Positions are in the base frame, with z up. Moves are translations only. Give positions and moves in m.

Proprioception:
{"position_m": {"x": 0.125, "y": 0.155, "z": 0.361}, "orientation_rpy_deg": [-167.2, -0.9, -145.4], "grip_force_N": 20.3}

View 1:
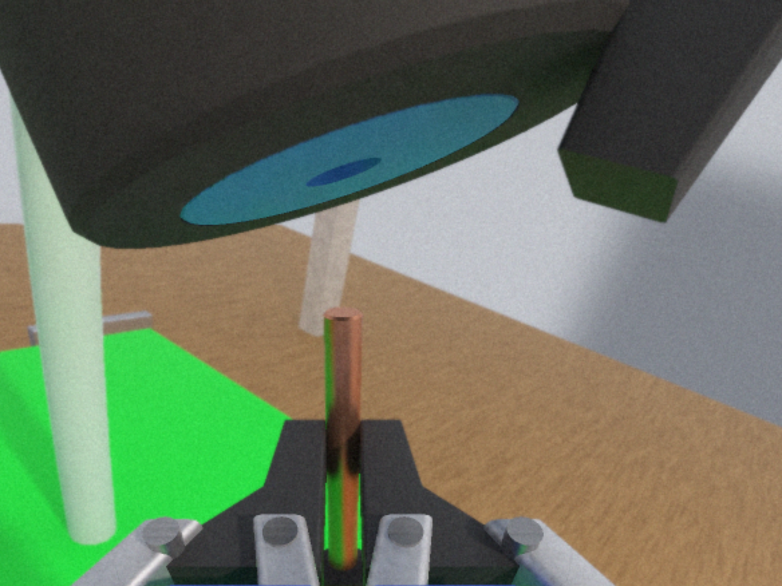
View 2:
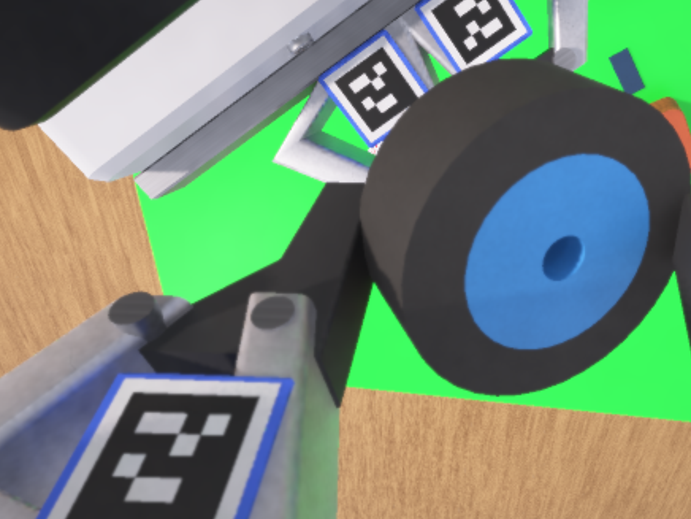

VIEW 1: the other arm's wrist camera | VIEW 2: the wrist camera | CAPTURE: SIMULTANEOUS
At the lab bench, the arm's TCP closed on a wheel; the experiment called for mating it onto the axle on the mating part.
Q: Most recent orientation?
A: [-167.2, -0.9, -145.4]
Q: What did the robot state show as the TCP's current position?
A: {"x": 0.125, "y": 0.155, "z": 0.361}
